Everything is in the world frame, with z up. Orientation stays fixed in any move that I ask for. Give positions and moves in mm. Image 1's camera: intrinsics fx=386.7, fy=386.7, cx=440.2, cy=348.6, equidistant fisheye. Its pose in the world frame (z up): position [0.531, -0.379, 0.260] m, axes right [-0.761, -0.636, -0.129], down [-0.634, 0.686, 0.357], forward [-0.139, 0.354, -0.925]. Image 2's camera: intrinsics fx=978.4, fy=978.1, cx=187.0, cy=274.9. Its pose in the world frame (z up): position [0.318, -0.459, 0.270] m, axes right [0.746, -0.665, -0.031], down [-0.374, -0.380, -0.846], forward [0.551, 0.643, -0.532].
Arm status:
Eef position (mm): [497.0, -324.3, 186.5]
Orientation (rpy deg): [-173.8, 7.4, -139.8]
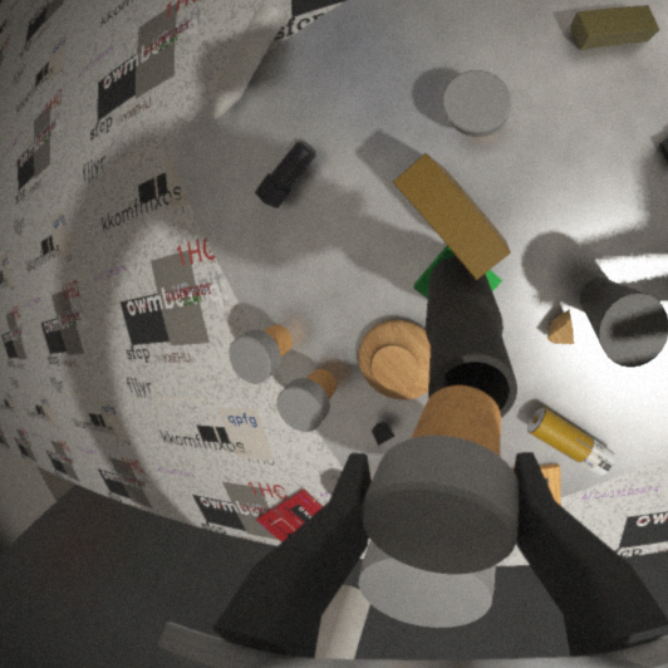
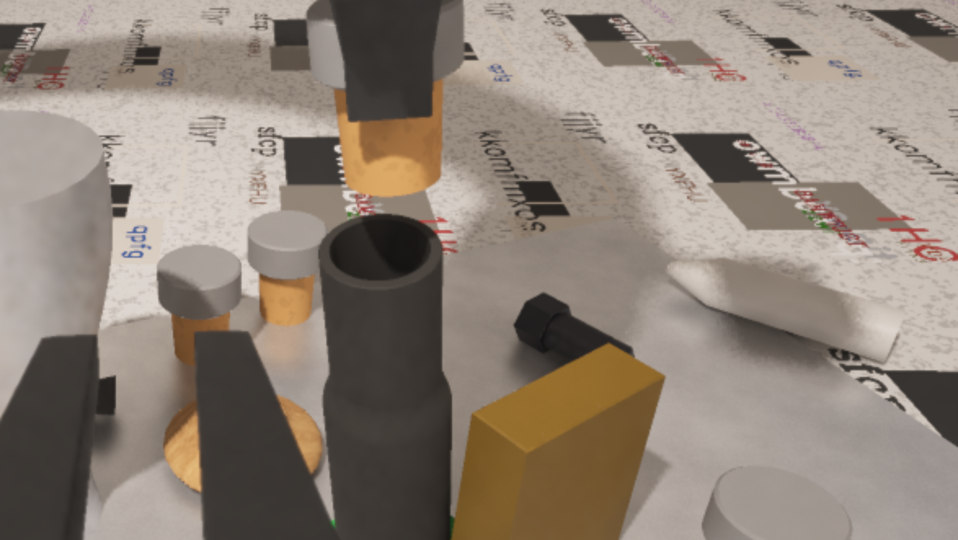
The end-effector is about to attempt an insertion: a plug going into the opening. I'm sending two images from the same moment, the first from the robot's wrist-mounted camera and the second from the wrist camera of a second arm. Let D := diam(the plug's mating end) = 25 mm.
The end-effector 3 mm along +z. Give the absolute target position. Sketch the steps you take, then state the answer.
Now at [497.0, -324.3, 186.5]
Move by [0.0, 0.0, 3.0]
x: 497.0 + 0.0 = 497.0
y: -324.3 + 0.0 = -324.3
z: 186.5 + 3.0 = 189.5
So: [497.0, -324.3, 189.5]
